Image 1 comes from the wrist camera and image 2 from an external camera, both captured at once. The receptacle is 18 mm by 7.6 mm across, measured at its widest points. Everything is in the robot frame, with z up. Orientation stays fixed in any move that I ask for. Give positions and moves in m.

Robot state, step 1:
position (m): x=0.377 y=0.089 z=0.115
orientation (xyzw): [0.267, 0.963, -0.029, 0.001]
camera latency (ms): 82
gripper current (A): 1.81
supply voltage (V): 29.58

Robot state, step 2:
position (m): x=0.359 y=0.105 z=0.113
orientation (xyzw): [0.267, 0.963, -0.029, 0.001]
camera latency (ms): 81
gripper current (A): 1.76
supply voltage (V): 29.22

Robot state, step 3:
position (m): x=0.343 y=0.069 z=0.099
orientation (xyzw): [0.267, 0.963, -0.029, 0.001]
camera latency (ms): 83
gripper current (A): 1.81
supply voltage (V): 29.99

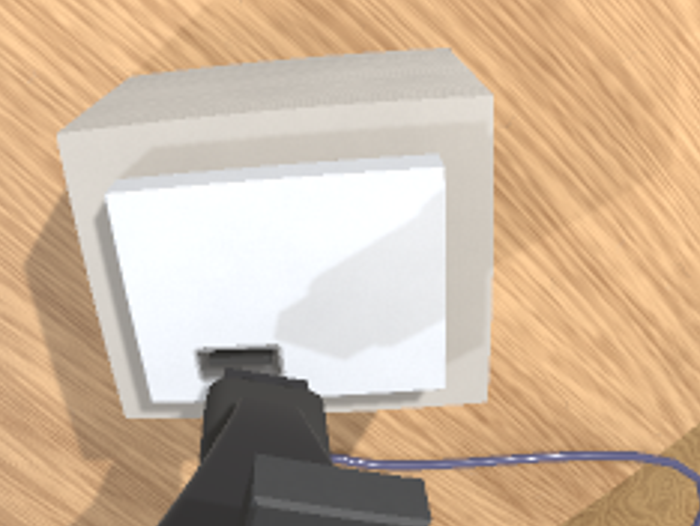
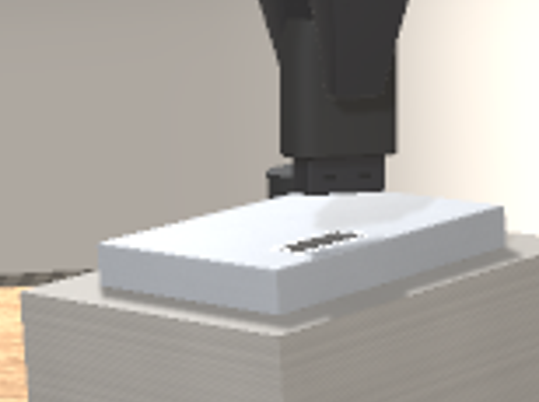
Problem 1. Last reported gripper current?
1.81 A
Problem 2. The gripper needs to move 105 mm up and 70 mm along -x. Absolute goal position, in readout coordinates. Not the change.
x=0.273 y=0.069 z=0.204
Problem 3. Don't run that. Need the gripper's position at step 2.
x=0.359 y=0.105 z=0.113
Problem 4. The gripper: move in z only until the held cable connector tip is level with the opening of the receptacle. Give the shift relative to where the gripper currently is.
x=0.000 y=0.000 z=-0.009
